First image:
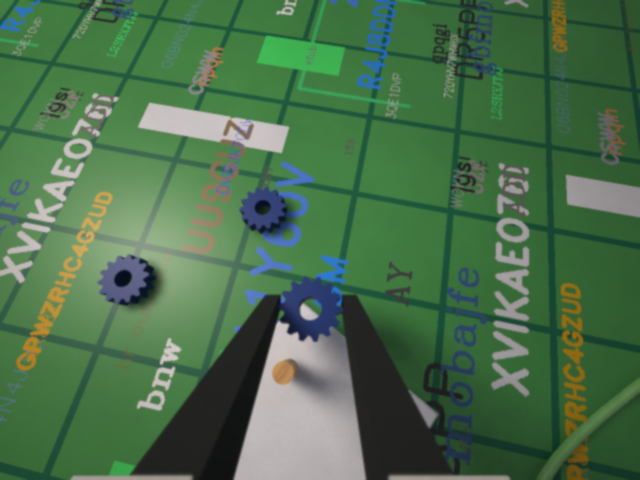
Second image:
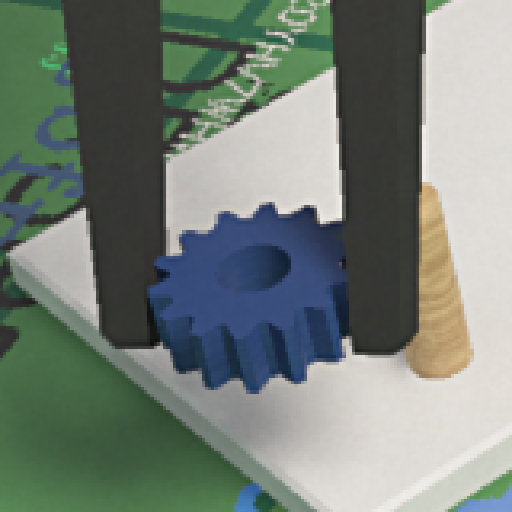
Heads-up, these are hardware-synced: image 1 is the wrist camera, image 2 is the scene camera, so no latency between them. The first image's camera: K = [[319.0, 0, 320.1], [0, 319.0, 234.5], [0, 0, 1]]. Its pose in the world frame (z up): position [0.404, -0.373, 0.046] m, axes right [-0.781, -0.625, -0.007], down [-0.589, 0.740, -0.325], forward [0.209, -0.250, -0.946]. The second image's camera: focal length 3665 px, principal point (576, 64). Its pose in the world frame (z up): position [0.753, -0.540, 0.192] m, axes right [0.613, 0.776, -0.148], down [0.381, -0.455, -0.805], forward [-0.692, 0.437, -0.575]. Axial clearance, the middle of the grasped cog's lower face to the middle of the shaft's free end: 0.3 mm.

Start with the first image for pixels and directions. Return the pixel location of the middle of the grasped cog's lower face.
(311, 310)

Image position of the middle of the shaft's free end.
(282, 372)

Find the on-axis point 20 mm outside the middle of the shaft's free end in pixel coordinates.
(276, 377)

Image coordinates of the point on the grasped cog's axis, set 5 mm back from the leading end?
(310, 308)

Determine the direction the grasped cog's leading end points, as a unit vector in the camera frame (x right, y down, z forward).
[0.02, 0.33, 0.95]

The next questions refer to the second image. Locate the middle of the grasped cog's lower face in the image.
(267, 323)

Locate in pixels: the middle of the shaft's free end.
(405, 201)

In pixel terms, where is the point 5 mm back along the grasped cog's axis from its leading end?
(260, 292)

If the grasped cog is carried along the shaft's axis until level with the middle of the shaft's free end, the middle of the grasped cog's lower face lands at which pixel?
(268, 324)

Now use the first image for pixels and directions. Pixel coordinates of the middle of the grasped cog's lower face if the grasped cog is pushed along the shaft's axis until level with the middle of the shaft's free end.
(311, 310)

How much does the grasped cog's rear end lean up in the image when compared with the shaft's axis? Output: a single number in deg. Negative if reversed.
0

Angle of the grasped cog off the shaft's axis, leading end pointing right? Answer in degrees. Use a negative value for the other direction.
0

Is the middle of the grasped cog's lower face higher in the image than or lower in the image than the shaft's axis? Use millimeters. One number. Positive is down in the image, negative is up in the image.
-26

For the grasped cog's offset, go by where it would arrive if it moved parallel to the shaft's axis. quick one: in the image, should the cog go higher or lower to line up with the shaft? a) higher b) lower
b

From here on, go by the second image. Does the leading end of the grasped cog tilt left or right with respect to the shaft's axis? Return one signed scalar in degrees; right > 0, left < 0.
0

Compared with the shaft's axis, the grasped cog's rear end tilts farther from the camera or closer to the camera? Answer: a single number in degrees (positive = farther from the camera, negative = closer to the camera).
0
